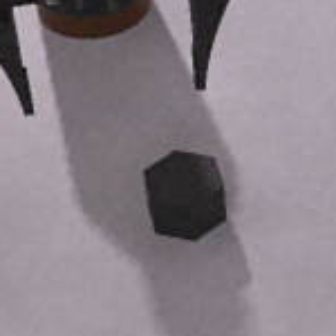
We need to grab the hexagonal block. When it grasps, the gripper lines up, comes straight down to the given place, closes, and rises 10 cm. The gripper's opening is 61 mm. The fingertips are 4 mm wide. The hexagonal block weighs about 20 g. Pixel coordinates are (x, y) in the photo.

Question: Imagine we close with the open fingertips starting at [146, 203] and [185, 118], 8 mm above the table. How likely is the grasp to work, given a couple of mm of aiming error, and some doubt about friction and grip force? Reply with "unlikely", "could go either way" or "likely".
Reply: unlikely
